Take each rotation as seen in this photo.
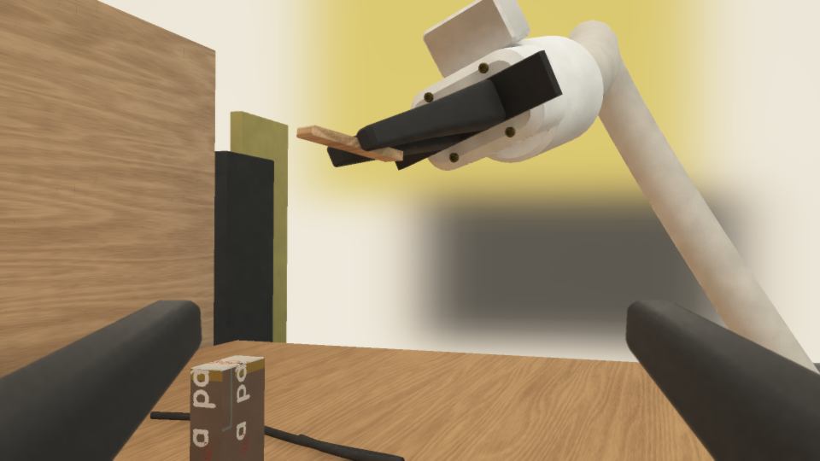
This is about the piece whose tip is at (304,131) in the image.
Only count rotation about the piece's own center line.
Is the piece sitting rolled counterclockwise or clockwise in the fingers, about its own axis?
clockwise
